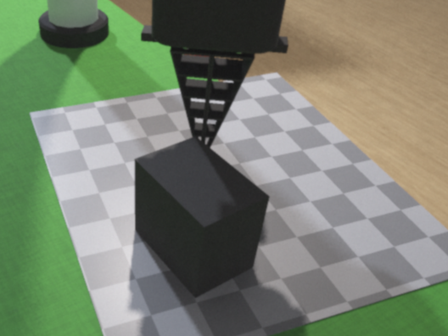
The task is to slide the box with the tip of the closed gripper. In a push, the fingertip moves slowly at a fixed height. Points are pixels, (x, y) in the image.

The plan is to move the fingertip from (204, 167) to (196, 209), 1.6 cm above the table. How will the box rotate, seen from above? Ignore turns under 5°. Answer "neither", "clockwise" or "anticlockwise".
anticlockwise
